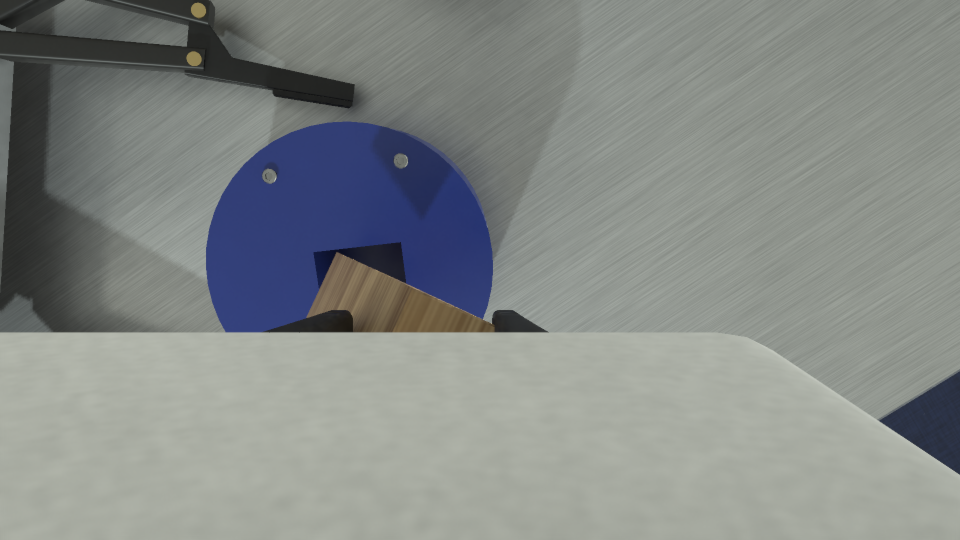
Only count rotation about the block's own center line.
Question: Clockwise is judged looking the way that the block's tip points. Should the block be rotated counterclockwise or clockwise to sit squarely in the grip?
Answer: counterclockwise
